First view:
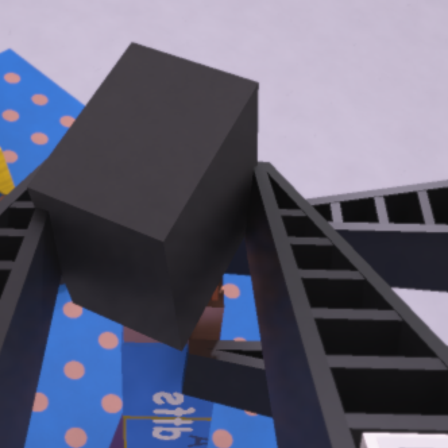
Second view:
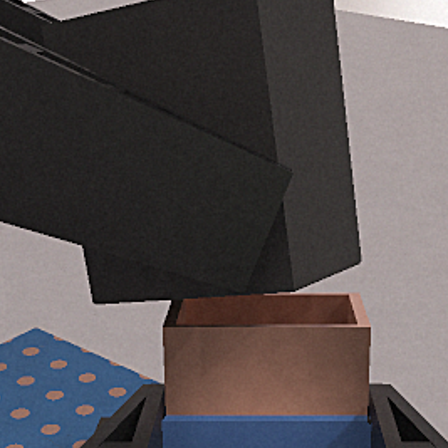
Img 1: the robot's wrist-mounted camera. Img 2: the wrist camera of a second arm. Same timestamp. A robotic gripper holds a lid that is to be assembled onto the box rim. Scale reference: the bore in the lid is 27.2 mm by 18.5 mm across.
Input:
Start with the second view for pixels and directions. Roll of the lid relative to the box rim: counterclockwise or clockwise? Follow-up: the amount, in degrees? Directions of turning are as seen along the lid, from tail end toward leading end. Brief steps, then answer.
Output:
Across its leading end, its midline runs from [138, 290] to [330, 277]
Matched to the box rim, that would run from [119, 299] to [340, 269]
So it's rolled about 27° clockwise
=> clockwise, 27 degrees

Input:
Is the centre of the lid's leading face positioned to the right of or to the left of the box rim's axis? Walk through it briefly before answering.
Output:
Leading end at [229, 284], box rim at [266, 308]
Gap along the axis ≈ 3.0 mm
Pushed straight on, it lands at [229, 306]
Its miss has a component of 37.0 px left
Scale that way ≈ 7.48 px/mm
Offset = 37.0 / 7.48 = 4.9 mm
=> left

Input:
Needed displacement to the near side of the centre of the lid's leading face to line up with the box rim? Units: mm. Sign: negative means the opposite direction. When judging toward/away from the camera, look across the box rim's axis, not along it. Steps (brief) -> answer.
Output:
The second view: leading end at [229, 284], box rim at [266, 308]
The first view: leading end at [167, 258], box rim at [174, 247]
Let g be the gap along the axis, d the offset away from the second view's camera, and s the offset to the right in the second view
s ≈ -4.9 mm
In the second view it looks 3.2 mm out along the axis: 0.97 g + 0.26 d = 3.2
In the first view it looks -1.2 mm across the axis (right is positive): -1.0 d - 0.05 s = -1.2
Solving: g = 2.9 mm, d = 1.4 mm
=> 1.4

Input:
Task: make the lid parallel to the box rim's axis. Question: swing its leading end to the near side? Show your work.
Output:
If it were straight, the lid would be seen about 76° from end-on
It's seen about 83° from end-on
Its tail end leans 83 - 76 = 7° to the far side, so its leading end points to the near side
=> no

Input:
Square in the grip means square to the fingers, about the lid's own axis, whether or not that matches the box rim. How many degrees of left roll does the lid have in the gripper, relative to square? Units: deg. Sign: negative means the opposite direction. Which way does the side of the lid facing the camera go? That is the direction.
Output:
27

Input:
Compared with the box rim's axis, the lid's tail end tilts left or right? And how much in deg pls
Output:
left, 8 degrees

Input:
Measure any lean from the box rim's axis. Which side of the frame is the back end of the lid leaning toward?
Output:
Left
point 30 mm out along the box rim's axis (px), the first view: [181, 124]
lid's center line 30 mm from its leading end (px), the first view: [149, 152]
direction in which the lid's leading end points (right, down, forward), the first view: [0.08, 0.53, 0.84]
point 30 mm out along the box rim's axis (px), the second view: [266, 67]
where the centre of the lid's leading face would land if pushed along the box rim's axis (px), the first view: [166, 268]

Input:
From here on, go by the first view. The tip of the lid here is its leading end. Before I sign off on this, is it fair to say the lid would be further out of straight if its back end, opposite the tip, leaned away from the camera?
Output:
No

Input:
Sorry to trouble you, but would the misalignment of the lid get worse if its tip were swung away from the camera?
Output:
Yes

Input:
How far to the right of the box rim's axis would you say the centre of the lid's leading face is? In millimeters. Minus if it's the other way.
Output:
-1.2

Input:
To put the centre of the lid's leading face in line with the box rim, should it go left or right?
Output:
right
